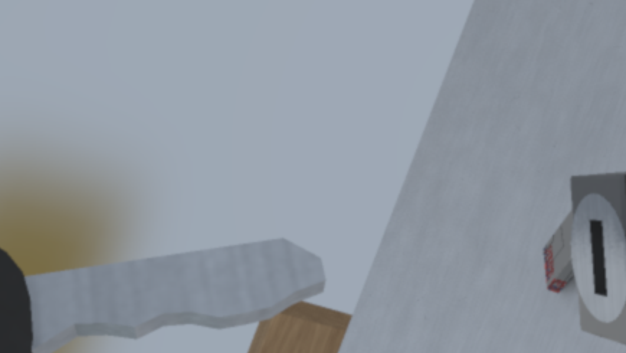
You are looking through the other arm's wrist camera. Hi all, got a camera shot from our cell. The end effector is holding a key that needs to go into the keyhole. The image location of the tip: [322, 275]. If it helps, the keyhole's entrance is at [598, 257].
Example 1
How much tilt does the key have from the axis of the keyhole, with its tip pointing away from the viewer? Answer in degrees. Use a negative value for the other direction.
0
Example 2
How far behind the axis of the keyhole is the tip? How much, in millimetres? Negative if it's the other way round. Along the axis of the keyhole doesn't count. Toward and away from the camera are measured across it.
+3
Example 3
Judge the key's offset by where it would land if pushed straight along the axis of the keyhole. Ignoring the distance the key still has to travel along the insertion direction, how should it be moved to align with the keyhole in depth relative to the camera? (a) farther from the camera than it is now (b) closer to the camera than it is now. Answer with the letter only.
b
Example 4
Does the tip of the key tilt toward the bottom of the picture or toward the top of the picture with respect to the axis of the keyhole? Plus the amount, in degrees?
Up, 3°
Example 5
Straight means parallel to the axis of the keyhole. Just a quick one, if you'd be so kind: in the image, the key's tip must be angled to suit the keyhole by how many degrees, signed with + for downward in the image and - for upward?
+3°
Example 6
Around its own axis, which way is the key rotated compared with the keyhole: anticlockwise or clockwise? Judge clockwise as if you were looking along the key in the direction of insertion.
Anticlockwise
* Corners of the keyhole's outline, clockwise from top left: [589, 219], [602, 220], [607, 296], [595, 293]
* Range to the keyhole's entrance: 9.7 cm
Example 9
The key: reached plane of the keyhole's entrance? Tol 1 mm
No
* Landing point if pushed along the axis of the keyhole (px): [584, 244]
